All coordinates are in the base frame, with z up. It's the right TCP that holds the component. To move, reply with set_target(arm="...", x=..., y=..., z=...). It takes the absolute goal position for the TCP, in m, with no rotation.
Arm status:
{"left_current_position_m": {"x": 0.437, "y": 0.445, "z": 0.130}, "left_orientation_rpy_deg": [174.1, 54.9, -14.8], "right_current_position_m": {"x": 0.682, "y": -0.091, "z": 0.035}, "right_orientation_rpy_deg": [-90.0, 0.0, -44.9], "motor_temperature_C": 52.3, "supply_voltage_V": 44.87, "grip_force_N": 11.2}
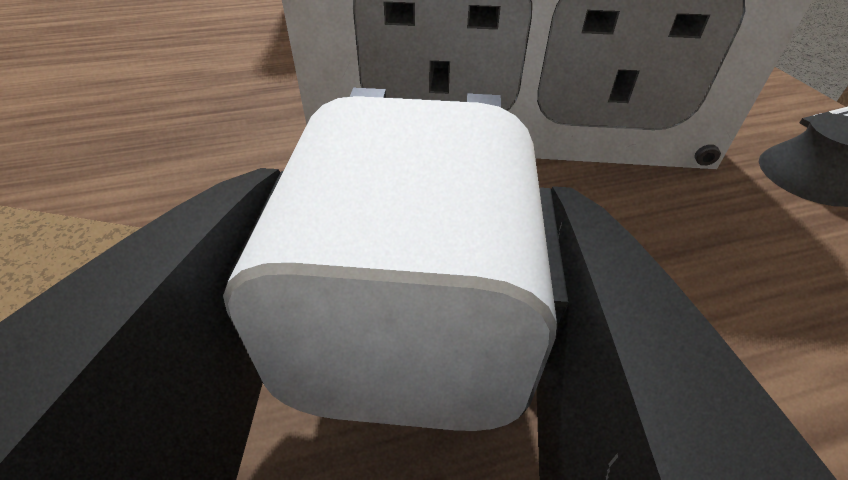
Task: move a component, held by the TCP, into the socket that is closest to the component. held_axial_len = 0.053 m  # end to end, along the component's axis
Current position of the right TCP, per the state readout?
{"x": 0.682, "y": -0.091, "z": 0.035}
